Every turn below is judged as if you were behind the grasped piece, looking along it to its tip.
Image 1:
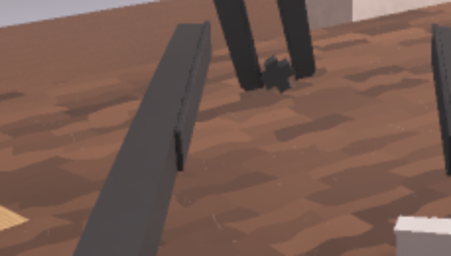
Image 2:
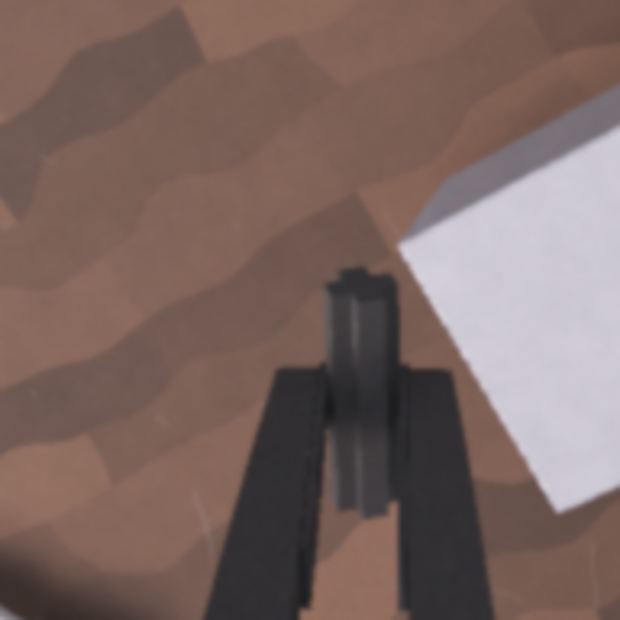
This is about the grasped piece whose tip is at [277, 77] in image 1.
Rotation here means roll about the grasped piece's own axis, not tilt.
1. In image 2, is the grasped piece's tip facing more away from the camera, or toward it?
toward

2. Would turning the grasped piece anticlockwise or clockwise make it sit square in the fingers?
anticlockwise
